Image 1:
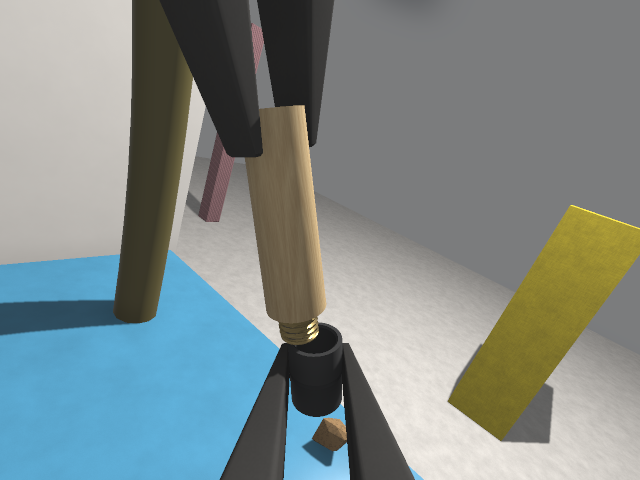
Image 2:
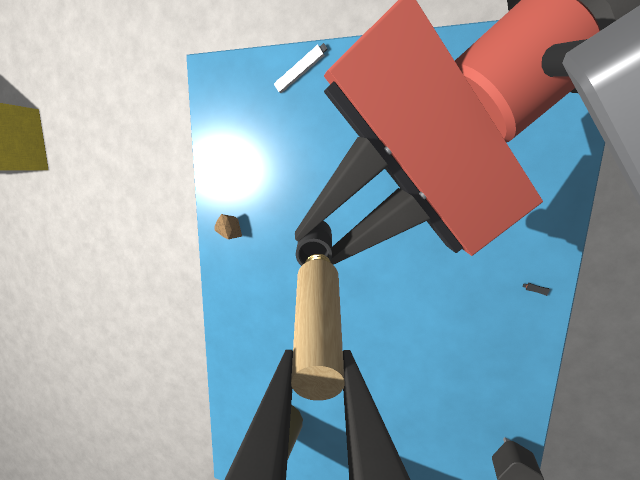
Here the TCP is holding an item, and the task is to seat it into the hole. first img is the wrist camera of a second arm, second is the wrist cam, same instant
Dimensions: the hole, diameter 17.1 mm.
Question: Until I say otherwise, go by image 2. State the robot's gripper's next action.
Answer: Tilt the item's rear end 2.9 degrees closer to the camera, pivoting on its tip. Move the item 3.0 mm left and 5.5 mm closer to the camera. Then push it straight in.
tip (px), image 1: (299, 333)
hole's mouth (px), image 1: (314, 338)
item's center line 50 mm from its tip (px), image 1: (284, 213)
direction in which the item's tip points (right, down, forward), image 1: [0.09, 0.93, 0.36]
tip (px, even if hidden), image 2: (318, 264)
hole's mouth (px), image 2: (313, 255)
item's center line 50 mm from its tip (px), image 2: (317, 322)
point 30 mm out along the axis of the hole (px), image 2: (311, 282)
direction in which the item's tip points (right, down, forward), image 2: [0.02, -0.51, 0.86]
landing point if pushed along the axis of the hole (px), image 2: (318, 263)
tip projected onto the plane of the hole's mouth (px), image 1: (299, 335)
